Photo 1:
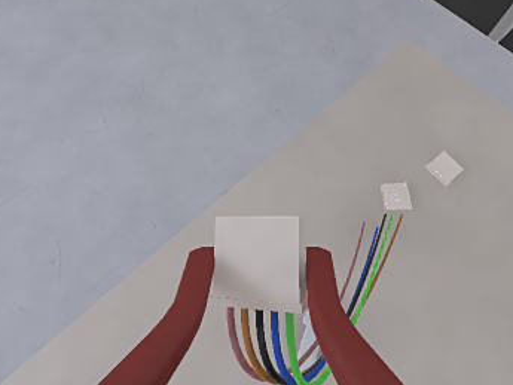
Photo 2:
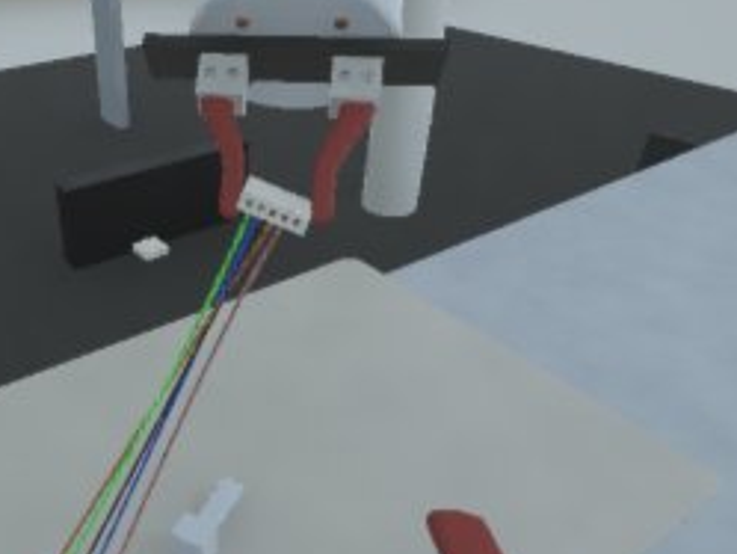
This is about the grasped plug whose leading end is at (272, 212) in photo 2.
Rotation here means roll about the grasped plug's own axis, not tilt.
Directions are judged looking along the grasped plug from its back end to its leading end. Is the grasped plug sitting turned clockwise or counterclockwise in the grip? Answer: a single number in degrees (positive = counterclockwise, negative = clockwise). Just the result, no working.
19
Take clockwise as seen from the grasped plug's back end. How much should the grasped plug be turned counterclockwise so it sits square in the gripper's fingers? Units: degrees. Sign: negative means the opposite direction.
-19
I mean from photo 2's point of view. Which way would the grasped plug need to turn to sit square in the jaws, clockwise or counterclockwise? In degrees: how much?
Counterclockwise, 19 deg
